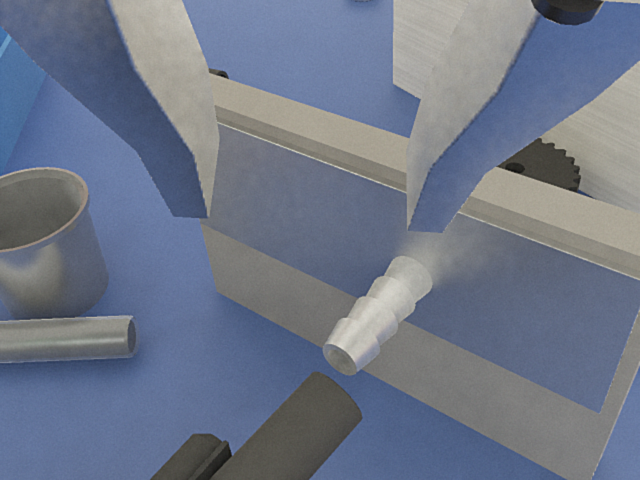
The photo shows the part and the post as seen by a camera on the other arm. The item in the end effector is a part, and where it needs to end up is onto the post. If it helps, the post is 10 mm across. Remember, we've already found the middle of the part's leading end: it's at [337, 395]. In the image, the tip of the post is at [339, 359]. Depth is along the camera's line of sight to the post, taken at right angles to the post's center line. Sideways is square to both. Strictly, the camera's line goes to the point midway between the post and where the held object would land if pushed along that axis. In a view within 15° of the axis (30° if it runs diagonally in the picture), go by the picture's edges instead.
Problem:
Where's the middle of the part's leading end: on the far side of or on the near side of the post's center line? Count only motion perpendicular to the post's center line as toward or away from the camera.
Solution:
Far side
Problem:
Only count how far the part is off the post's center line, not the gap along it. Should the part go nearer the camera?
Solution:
Yes
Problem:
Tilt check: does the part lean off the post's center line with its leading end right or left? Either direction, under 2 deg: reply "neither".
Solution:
Right
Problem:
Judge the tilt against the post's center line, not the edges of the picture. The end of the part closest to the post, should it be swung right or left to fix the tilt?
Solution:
It should be swung left.
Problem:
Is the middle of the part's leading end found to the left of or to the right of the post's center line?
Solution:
Right
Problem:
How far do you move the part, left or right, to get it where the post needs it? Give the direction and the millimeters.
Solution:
4.0 mm left
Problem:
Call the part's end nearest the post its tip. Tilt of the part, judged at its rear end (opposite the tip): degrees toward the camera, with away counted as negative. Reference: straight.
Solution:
-11.8°
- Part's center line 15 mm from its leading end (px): [284, 452]
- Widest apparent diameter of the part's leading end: 69 px
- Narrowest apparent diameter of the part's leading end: 17 px
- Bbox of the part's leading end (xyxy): [312, 370, 363, 419]
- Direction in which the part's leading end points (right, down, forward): [0.67, -0.63, 0.39]
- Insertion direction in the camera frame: [0.59, -0.57, 0.57]
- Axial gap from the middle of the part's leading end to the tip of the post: 1.5 mm
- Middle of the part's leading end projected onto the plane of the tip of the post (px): [341, 389]
